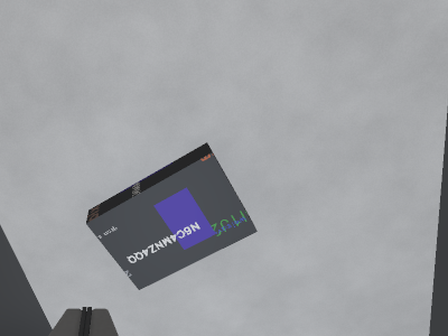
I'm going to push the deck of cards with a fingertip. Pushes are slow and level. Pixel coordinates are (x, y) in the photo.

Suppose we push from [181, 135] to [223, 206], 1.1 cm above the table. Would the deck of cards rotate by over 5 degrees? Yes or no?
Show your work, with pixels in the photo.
In the photo, it goes mostly down.
The center of mass is at [171, 220].
The push's line passes right of the center of mass.
Pushing down, right of the center of mass, turns it clockwise.
Answer: Yes
